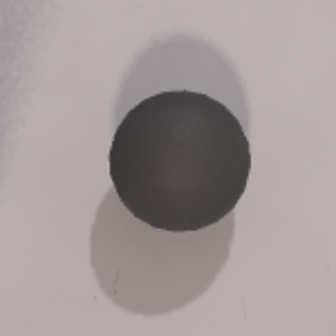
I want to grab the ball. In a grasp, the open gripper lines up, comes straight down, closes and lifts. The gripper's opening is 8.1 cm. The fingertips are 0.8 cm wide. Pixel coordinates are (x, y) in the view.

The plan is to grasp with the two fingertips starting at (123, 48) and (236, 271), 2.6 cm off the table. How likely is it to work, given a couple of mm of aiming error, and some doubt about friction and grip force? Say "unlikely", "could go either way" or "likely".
likely
